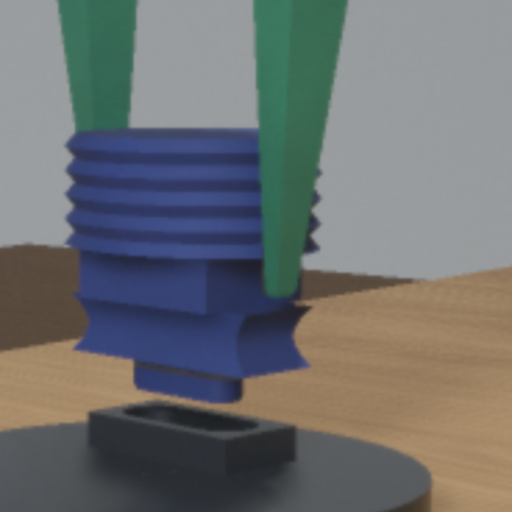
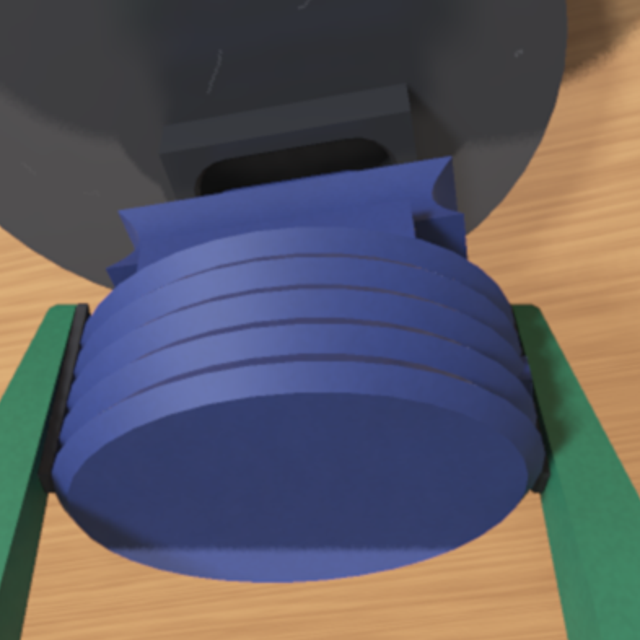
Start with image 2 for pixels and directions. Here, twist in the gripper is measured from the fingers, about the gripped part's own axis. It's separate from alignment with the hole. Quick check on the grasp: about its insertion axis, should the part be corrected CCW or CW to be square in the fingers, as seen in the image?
CW
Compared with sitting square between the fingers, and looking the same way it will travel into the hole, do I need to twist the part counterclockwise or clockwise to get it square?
clockwise
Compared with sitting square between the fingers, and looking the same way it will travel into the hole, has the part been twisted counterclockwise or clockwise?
counterclockwise
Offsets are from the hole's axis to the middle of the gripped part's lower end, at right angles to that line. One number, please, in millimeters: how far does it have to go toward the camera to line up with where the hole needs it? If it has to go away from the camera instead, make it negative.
-0.8 mm
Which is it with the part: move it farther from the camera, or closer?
Move it farther from the camera, 0.8 mm.
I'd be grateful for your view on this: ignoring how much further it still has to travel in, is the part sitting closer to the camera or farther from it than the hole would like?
closer
